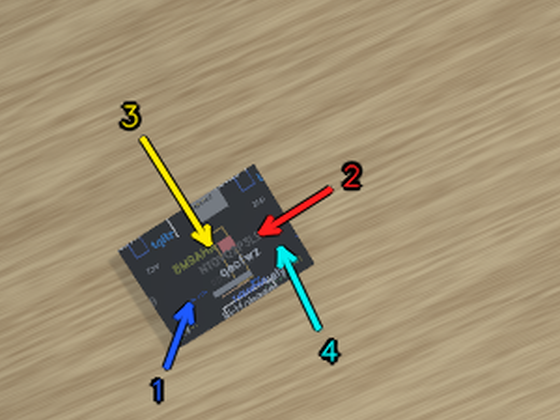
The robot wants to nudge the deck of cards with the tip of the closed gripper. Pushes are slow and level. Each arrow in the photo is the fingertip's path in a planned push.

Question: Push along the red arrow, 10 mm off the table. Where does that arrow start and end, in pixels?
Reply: From (329, 189) to (261, 232)

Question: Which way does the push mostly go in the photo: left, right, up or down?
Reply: left

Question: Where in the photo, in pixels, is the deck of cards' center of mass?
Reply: (218, 258)

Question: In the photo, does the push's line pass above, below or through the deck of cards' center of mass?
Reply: Through it

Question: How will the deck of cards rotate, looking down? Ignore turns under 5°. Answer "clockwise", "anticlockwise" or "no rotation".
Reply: no rotation
